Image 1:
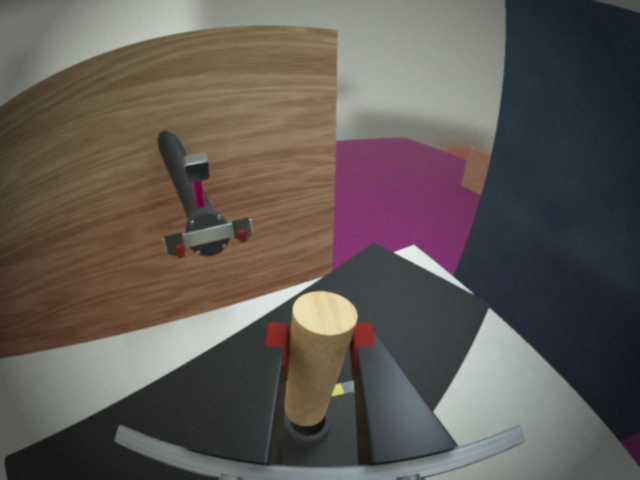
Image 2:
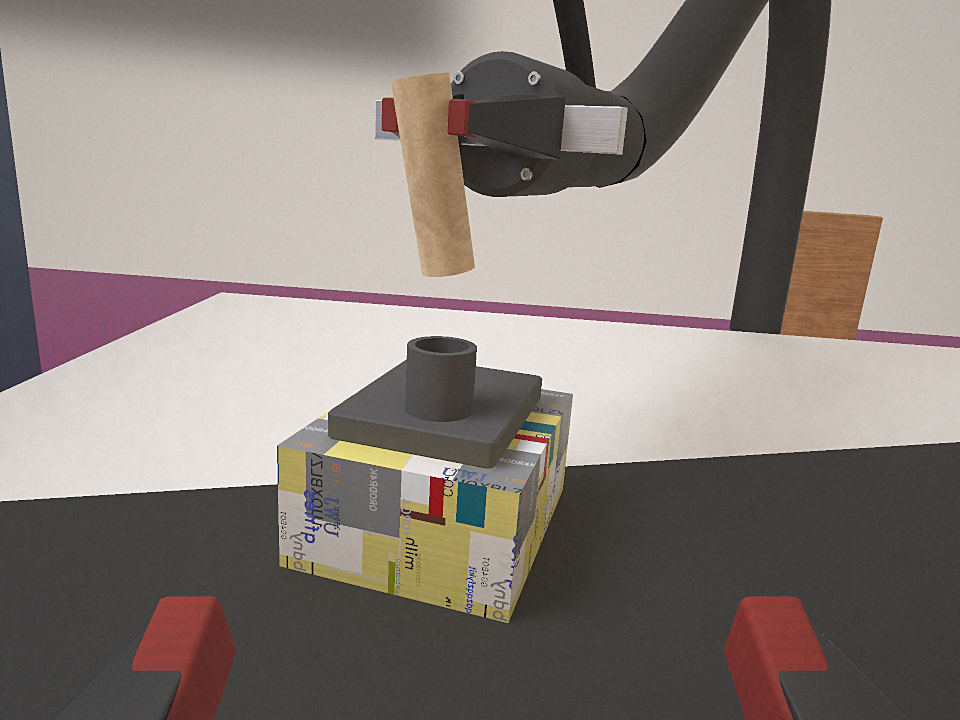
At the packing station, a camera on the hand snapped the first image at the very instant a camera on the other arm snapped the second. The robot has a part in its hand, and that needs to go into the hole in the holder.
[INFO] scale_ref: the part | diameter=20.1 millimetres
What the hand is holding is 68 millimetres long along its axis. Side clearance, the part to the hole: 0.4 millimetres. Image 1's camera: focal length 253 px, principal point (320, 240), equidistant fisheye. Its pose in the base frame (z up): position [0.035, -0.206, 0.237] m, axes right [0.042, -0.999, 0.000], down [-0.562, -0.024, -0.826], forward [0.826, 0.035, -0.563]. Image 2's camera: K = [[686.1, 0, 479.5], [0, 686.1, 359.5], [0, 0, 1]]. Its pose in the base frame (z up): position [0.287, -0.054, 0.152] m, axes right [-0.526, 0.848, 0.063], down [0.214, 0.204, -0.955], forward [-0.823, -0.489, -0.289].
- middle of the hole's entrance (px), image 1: (307, 419)
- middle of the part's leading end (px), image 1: (305, 408)
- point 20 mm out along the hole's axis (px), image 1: (306, 410)
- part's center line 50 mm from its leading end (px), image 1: (318, 347)
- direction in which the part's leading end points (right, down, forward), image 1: [-0.13, 0.90, 0.43]
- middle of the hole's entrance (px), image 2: (442, 345)
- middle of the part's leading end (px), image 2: (448, 269)
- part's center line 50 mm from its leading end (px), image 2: (427, 130)
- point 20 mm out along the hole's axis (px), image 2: (444, 294)
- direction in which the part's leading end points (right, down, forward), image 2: [0.13, 0.93, 0.35]
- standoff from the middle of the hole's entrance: 2.91 cm
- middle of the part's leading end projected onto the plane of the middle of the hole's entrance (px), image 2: (444, 344)
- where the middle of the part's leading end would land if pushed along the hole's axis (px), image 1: (307, 422)
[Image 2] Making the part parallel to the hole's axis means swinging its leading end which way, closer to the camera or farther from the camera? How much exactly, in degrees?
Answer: closer, 4 deg
